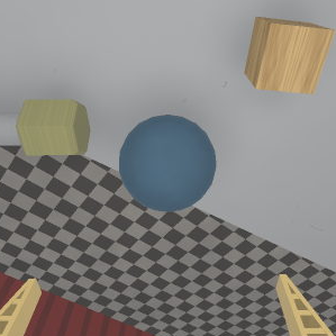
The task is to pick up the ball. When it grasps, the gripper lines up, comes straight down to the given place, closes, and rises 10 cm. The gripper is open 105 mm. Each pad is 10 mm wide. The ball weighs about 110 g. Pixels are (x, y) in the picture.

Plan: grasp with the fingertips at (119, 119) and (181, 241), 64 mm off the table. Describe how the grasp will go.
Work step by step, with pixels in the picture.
Way in: clear.
The fingers overlap it by 7 mm from their tips.
They meet a corner or a slope.
That's too steep for friction to hold.
Answer: It slips out of the fingers as they lift.
